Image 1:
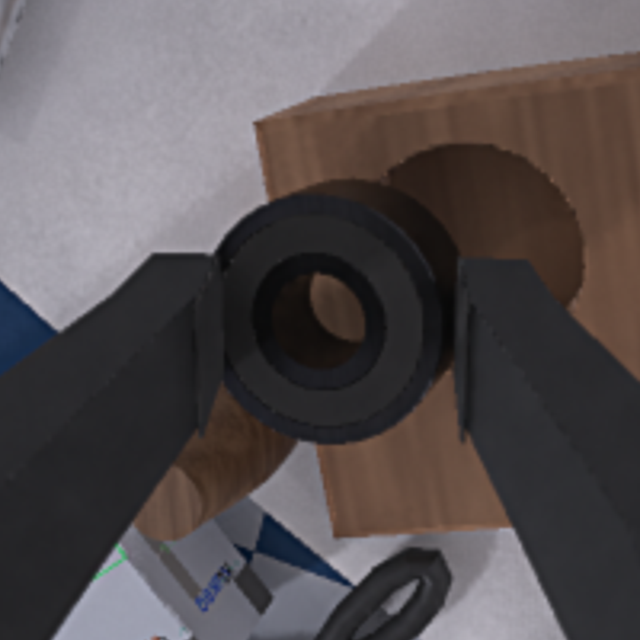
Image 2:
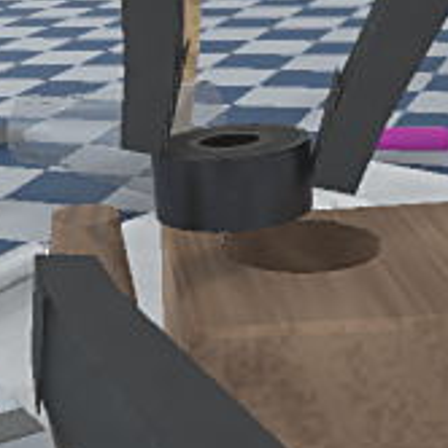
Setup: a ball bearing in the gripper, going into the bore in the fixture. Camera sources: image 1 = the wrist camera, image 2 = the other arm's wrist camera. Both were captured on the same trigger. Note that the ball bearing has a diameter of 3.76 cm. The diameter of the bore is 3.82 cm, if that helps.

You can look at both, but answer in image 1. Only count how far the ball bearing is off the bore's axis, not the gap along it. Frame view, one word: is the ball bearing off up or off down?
down
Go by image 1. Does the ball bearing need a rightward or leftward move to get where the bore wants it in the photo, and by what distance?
Rightward, 16.2 mm
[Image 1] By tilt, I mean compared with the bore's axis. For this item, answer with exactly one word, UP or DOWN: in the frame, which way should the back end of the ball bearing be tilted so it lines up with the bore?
DOWN
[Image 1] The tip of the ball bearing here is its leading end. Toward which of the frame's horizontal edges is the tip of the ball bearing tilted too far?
Toward the bottom edge
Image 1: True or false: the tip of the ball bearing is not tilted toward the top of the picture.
True
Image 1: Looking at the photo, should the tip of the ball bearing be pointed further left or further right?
It should be pointed further left.
